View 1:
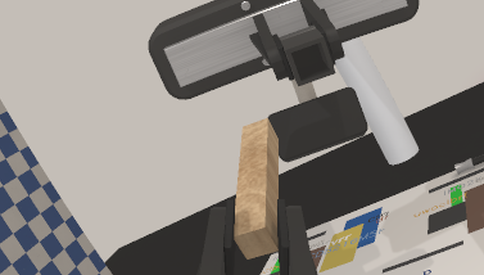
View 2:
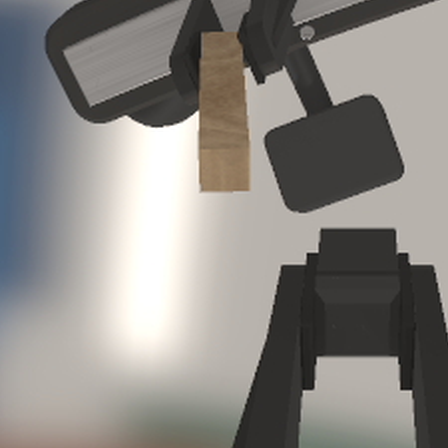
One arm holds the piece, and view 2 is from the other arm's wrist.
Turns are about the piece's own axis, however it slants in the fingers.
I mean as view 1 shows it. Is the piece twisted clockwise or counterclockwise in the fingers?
Counterclockwise
